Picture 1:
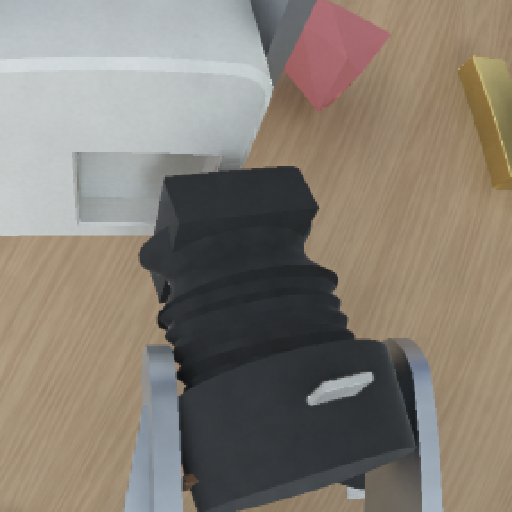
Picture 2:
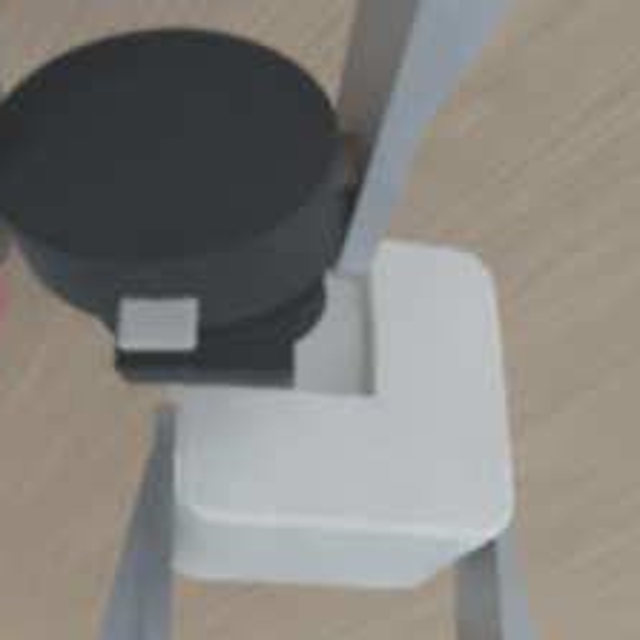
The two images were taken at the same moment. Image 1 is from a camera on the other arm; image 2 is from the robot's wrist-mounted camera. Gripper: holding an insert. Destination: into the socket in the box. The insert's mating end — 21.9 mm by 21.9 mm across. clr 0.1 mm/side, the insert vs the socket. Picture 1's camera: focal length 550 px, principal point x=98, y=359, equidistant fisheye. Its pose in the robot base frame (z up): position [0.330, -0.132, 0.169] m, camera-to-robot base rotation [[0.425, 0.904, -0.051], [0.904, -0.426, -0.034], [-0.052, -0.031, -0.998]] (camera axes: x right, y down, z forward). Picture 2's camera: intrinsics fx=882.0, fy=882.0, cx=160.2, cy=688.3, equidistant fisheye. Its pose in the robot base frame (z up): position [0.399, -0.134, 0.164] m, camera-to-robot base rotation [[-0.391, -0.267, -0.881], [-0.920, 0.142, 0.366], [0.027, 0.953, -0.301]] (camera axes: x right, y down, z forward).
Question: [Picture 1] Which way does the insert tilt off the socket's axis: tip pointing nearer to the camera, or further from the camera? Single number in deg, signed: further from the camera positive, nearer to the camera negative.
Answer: 6

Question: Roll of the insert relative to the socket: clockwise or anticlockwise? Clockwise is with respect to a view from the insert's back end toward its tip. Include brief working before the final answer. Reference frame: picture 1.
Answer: Across its tip, its midline runs from x=156, y=220 to x=273, y=207
Matched to the socket, that would run from x=156, y=222 to x=274, y=205
So it's rolled about 2° clockwise
Answer: Clockwise

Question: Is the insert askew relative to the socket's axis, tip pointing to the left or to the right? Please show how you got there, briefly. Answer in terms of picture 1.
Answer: Tip at x=217, y=213
30 mm back along its center line: x=279, y=381
If it were straight, that would be at x=231, y=395
The difference has a component of 46.1 px to the right
At about 6.87 px/mm, that's 46.1 / 6.87 = 6.7 mm
Its back end leans asin(6.7 / 30) = 13° that way, so its tip points to the left
Answer: Left

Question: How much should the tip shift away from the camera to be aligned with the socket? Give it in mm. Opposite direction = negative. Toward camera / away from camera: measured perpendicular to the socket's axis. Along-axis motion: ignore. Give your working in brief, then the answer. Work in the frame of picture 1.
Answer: Picture 1: tip at x=217, y=213, socket at x=142, y=193
Picture 2: tip at x=215, y=311, socket at x=296, y=318
Let g be the gap along the axis, d the offset away from picture 1's camera, and s the offset to the right in picture 1
s ≈ 12.2 mm
In picture 1 it looks 3.6 mm out along the axis: 0.84 g + 0.53 d - 0.04 s = 3.6
In picture 2 it looks -10.4 mm across the axis (right is positive): -0.47 d - 0.88 s = -10.4
Solving: g = 5.3 mm, d = -0.7 mm
Answer: 0.7

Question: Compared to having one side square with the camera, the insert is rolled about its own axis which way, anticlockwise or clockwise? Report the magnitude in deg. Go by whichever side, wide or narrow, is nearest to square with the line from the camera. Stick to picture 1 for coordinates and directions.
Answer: 25° clockwise

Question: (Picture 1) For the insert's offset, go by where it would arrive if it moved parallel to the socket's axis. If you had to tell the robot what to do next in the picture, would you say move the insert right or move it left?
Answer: I'd say move it left.

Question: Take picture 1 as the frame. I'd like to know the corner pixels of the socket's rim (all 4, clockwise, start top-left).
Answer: x=74, y=154, x=219, y=157, x=196, y=225, x=79, y=224

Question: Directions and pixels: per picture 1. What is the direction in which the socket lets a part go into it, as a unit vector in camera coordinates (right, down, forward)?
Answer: [0.00, -0.97, 0.26]

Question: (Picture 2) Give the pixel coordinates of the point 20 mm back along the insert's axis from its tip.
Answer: x=193, y=250

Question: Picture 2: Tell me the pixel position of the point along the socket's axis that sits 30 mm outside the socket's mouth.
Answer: x=341, y=197

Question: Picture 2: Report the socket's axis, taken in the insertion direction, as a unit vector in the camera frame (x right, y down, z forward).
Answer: [-0.03, 0.07, 1.00]

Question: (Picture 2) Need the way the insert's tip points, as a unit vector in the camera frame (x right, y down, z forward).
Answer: [0.18, -0.06, 0.98]

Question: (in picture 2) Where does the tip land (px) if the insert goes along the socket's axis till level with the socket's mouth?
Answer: x=211, y=328

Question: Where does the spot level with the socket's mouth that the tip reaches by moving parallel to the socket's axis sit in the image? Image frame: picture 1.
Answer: x=214, y=186

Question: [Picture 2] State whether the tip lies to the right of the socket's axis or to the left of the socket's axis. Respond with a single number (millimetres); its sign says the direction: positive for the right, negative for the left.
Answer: -10.9

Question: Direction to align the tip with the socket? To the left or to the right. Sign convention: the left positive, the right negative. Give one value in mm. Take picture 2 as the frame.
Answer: -10.9
